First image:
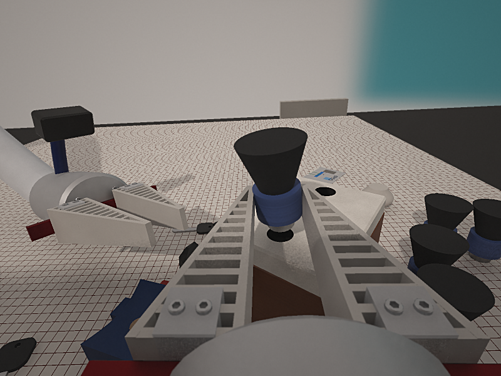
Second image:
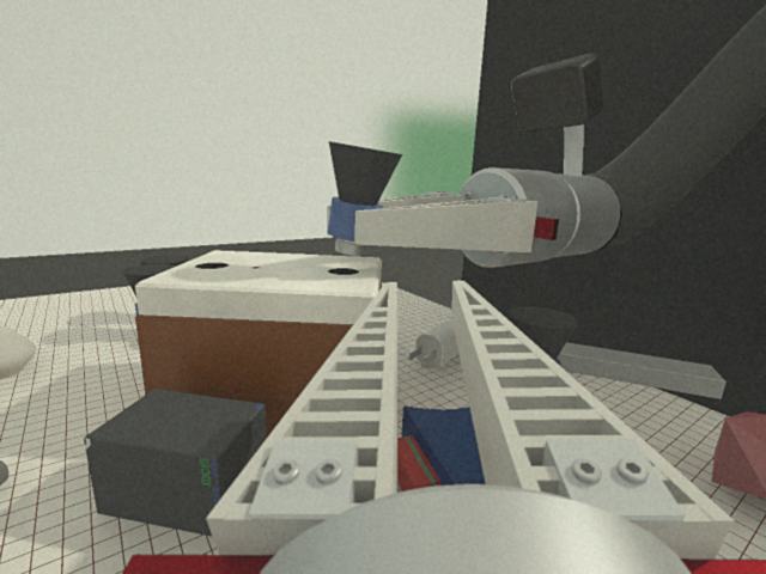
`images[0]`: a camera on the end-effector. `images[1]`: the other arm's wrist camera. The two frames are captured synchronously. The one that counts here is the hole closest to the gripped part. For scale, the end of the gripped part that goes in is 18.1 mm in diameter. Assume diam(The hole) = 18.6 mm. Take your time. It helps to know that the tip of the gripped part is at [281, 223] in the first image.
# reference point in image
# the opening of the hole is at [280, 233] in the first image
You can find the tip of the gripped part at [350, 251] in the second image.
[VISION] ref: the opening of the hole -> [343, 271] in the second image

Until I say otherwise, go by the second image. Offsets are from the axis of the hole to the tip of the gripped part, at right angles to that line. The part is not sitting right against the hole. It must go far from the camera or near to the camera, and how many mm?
Near to the camera, by 2 mm.
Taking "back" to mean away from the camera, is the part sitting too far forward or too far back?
too far back
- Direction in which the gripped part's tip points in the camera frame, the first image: [0.16, 0.85, 0.50]
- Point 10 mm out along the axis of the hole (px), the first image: [280, 221]
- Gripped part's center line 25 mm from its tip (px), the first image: [276, 191]
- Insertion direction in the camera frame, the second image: [-0.04, 0.96, 0.27]
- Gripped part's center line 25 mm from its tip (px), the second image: [356, 209]
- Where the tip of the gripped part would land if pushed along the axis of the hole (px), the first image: [280, 237]
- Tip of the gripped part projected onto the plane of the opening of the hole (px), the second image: [350, 270]
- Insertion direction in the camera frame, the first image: [0.05, 0.90, 0.43]
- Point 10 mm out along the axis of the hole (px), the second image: [343, 254]
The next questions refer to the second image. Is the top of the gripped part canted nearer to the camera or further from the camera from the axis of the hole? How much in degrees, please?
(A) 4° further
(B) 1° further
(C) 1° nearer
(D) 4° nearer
D
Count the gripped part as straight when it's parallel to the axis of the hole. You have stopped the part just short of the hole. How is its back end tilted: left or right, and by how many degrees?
Right, 7°
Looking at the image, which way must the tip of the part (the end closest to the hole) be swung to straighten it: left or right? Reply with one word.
right
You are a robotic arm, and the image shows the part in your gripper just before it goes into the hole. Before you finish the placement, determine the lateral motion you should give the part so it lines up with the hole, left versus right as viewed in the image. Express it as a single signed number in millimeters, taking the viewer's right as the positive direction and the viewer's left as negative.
-4 mm
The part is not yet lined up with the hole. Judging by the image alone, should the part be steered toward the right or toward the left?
Toward the left
